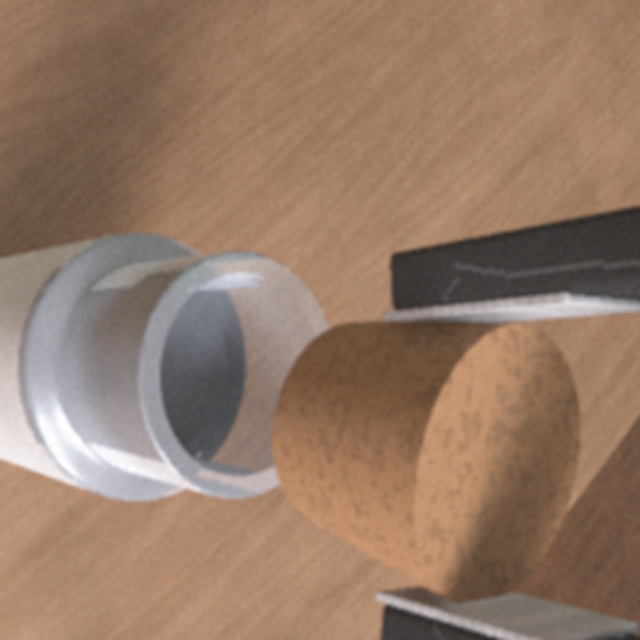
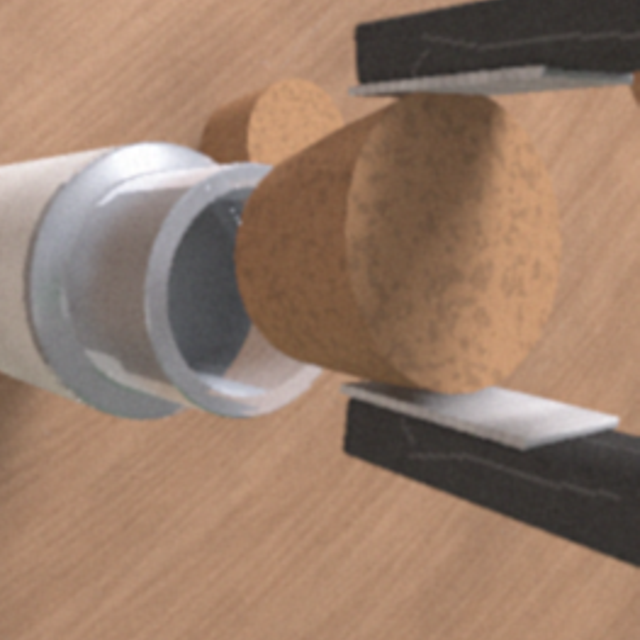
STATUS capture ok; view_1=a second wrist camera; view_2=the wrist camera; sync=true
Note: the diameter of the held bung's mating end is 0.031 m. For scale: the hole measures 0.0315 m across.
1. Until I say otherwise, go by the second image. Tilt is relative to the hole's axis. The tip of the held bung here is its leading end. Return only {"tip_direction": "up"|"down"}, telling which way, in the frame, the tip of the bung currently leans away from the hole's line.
{"tip_direction": "down"}
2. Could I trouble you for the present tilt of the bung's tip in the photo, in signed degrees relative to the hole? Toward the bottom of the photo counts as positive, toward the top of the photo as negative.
+5°
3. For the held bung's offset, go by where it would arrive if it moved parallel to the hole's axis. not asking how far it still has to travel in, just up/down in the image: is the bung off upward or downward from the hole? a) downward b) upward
b
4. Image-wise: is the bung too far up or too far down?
Too far up
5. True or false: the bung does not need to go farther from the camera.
False
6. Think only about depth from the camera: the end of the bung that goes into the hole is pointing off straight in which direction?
Away from the camera
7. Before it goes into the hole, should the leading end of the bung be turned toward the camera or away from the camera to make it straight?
toward
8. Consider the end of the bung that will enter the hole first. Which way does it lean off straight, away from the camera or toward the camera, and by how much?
Away from the camera, 4°
